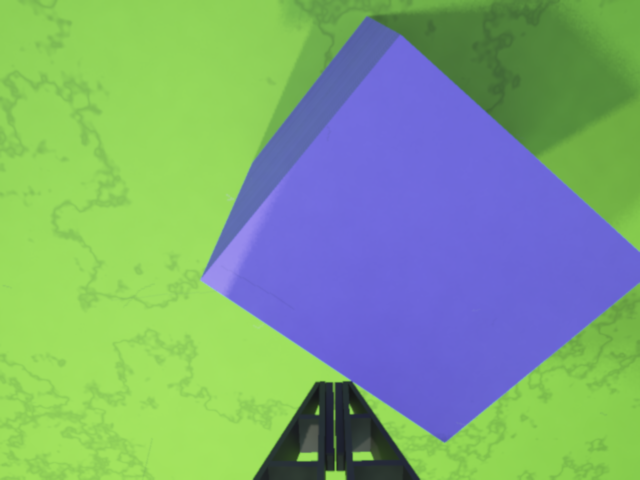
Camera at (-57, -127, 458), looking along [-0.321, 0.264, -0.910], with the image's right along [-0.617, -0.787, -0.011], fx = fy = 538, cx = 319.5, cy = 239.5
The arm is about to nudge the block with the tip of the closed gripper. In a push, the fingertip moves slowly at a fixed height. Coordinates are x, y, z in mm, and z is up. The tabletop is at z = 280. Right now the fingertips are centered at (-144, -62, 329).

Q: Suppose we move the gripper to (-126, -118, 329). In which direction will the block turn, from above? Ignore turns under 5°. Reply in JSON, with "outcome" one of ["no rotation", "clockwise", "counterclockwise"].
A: {"outcome": "counterclockwise"}
